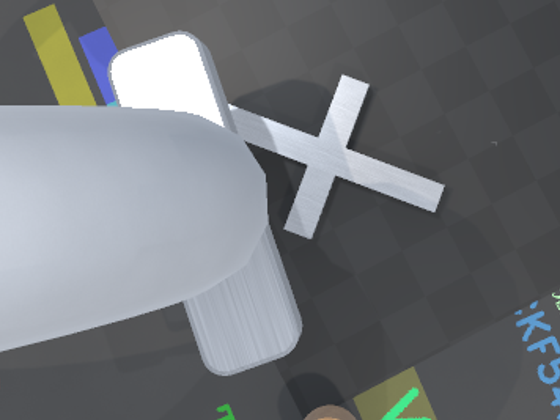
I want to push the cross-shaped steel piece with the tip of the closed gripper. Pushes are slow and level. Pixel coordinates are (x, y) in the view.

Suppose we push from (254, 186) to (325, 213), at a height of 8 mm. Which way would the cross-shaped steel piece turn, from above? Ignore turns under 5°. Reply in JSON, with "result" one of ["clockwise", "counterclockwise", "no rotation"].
{"result": "counterclockwise"}
